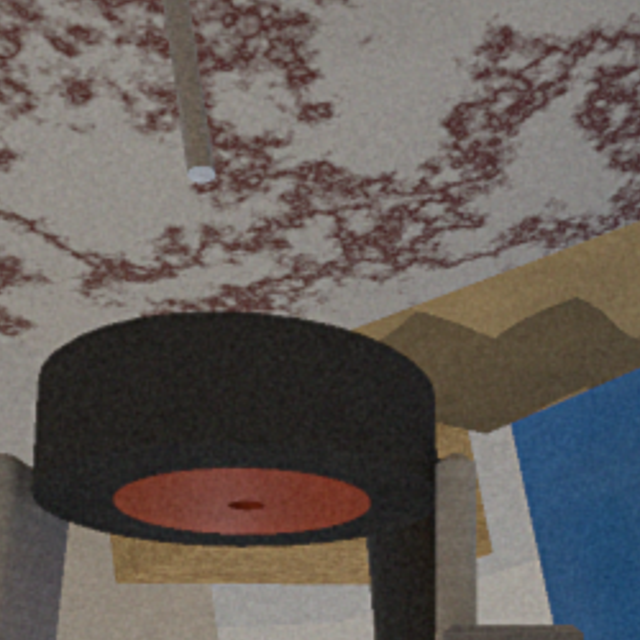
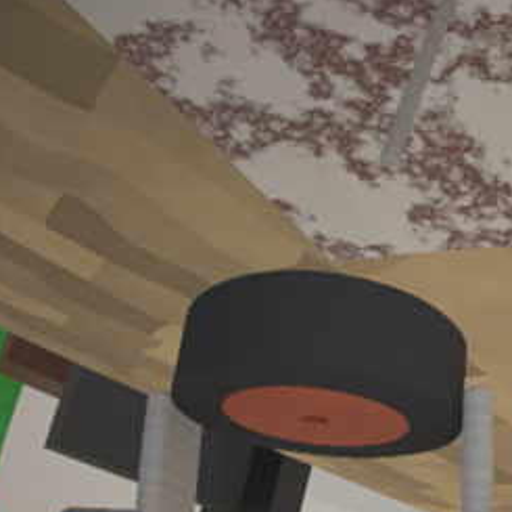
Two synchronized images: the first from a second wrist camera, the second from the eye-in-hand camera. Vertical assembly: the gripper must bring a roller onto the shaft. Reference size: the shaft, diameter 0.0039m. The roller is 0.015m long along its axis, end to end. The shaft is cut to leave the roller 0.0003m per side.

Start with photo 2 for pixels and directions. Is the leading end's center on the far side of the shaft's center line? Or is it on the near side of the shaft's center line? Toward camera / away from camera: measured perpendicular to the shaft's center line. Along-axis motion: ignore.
far side
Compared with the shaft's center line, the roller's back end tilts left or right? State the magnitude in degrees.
8° right
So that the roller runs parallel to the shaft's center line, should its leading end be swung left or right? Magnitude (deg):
8° right
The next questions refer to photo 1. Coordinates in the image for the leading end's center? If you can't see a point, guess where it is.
[246, 396]
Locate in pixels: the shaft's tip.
[201, 174]
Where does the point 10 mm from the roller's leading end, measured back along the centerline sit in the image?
[246, 470]
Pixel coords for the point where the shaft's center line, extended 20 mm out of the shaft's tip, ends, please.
[220, 301]
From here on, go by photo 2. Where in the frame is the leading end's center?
[326, 338]
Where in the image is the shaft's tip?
[388, 161]
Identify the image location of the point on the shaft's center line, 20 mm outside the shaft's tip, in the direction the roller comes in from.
[359, 247]
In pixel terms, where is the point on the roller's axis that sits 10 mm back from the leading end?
[318, 393]
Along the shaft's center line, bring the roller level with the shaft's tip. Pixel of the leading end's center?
[379, 174]
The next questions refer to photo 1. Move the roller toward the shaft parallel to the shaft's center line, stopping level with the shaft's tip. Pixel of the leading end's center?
[209, 151]
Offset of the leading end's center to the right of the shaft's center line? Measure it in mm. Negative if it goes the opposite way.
+2
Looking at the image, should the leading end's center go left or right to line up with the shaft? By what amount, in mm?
2 mm left
